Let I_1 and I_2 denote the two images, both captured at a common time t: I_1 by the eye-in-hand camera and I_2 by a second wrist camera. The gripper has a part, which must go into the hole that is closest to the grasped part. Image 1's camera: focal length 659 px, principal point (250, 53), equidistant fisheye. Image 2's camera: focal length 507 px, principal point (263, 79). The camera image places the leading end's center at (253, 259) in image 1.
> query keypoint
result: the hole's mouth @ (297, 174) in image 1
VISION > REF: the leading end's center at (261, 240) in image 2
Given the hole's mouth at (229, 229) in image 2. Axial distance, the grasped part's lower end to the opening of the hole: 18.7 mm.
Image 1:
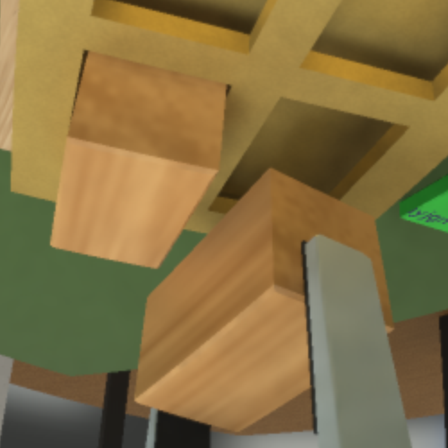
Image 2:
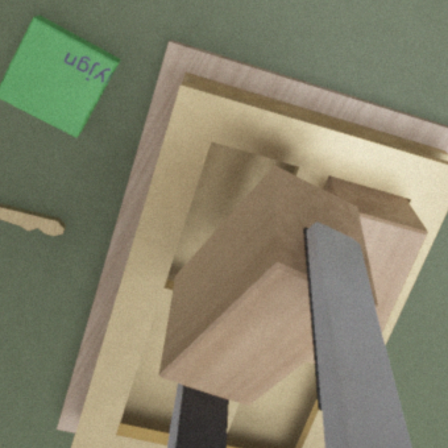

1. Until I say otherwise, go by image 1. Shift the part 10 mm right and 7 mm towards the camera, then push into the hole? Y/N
No. Tilt the part's back end 3 degrees left and 18 degrees away from the camera, pivoting on its leading end. Turn it 15 degrees counterclockwise, as seen from its back end. Then make that move, and push it straight in.

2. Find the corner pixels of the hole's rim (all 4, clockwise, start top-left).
(280, 96), (410, 126), (310, 229), (207, 210)

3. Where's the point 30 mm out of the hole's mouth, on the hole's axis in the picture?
(295, 297)

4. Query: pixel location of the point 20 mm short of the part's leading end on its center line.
(253, 331)

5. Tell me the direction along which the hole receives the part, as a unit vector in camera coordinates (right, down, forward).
[0.05, -0.77, 0.64]

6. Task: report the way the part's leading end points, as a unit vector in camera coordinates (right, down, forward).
[0.00, -0.54, 0.84]

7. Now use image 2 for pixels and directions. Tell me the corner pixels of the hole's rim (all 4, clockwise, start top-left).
(211, 141), (299, 166), (246, 308), (163, 288)

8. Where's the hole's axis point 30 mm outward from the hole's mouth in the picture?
(228, 290)

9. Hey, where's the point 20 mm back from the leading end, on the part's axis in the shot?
(261, 305)

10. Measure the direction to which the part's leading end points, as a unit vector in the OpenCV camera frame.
[0.00, -0.54, 0.84]

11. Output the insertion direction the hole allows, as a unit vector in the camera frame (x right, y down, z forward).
[-0.05, -0.26, 0.97]

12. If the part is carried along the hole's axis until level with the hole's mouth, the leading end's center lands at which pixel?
(259, 207)

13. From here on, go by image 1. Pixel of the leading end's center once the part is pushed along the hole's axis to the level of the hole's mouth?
(256, 187)

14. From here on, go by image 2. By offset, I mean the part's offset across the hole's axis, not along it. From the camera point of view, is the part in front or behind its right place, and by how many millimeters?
In front, 7 mm

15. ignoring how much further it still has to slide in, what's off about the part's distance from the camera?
it's too close

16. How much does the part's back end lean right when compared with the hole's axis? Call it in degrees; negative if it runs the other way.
-3

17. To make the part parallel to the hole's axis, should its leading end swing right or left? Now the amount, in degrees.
3 degrees left

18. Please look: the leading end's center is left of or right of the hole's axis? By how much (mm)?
10 mm right

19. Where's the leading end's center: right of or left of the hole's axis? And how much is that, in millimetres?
10 mm right

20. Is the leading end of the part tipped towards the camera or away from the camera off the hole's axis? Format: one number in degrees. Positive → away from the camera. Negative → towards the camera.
-18

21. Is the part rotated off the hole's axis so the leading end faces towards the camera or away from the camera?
Towards
